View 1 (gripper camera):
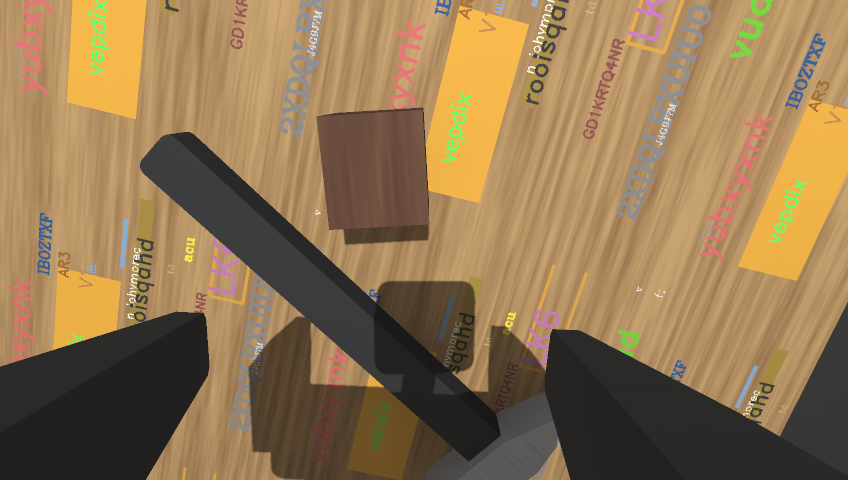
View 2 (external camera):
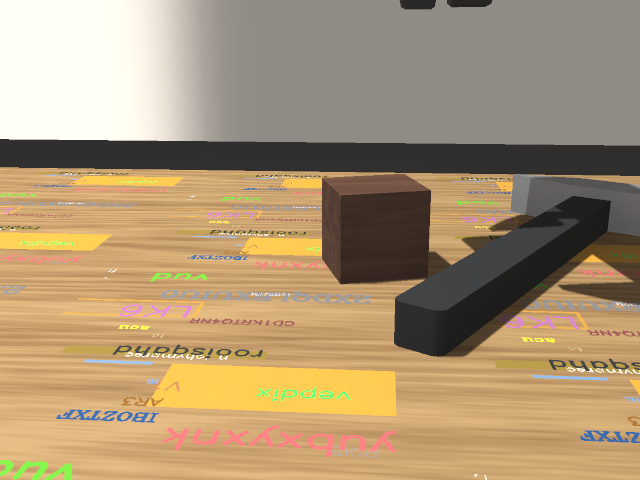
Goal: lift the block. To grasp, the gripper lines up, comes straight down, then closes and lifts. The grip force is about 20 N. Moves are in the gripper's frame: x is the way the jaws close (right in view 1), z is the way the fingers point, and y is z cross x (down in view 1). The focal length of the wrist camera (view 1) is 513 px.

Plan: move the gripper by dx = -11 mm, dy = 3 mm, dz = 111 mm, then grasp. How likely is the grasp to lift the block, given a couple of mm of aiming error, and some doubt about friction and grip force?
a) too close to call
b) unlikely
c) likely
b

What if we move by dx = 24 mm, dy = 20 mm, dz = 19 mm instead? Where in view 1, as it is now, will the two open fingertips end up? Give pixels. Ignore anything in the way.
[316, 375] and [605, 388]

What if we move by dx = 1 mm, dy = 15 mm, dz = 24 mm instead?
[246, 349] and [529, 362]

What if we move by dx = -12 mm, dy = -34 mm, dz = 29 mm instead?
[201, 194] and [498, 208]

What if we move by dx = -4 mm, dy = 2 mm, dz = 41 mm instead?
[246, 290] and [509, 302]

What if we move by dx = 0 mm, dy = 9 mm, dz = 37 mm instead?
[254, 315] and [520, 327]

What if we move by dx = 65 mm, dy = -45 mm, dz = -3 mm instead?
[466, 186] and [847, 204]

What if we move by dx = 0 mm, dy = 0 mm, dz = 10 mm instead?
[222, 326] and [539, 341]
